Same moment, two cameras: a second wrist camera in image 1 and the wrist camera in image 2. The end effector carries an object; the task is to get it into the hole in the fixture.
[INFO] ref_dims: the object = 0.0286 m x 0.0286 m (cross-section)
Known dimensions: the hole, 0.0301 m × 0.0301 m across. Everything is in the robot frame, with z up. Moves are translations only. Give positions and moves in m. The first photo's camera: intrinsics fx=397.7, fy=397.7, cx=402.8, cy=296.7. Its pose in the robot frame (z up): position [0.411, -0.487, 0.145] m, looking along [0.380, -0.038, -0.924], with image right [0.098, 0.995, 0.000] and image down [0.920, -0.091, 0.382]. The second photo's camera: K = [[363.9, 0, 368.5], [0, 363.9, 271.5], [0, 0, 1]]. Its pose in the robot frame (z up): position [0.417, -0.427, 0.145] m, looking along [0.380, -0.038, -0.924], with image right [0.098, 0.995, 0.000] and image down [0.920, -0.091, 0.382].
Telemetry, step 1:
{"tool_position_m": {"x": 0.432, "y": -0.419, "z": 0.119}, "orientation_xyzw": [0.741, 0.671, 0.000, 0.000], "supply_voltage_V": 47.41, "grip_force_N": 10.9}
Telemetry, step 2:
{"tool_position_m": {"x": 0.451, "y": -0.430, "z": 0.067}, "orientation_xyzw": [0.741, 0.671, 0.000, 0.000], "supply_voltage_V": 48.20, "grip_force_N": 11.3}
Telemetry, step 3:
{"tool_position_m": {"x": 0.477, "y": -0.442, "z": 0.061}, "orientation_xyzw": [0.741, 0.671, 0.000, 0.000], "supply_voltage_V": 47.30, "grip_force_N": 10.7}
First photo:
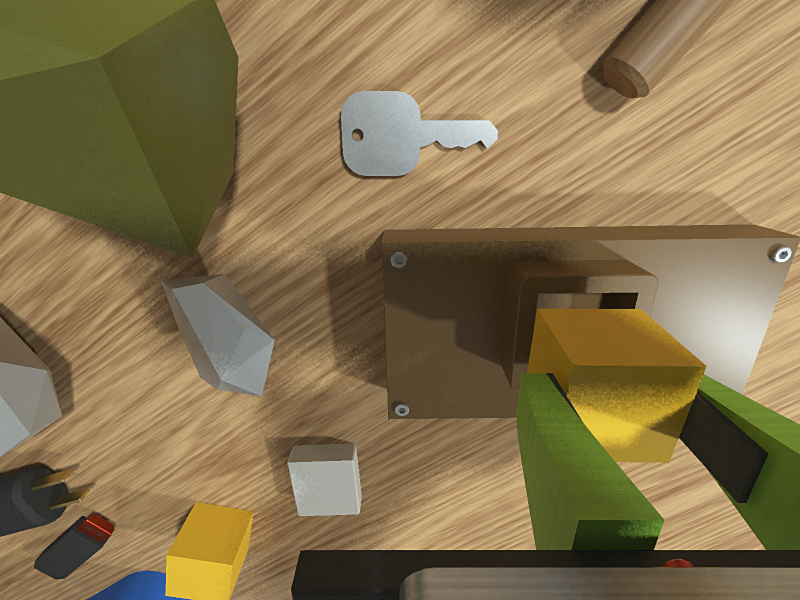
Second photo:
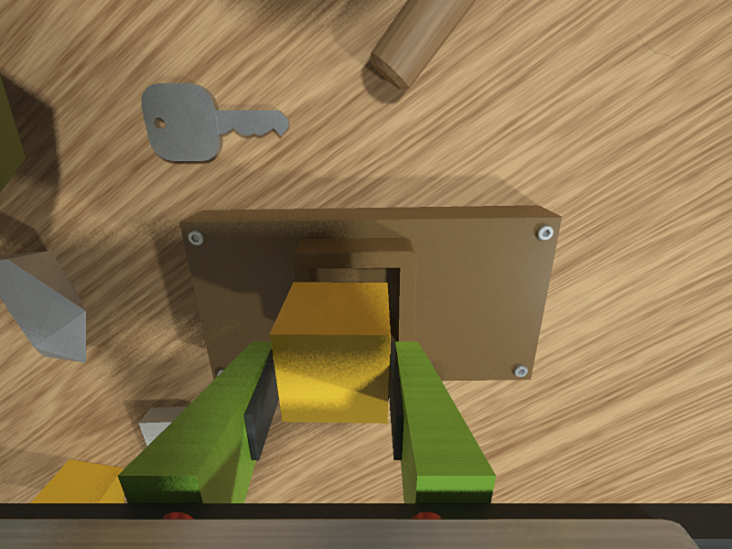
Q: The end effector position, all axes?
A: {"x": 0.477, "y": -0.442, "z": 0.061}
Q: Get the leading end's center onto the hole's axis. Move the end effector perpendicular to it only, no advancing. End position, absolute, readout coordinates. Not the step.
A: {"x": 0.477, "y": -0.438, "z": 0.061}
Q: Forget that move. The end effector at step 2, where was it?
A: {"x": 0.451, "y": -0.430, "z": 0.067}
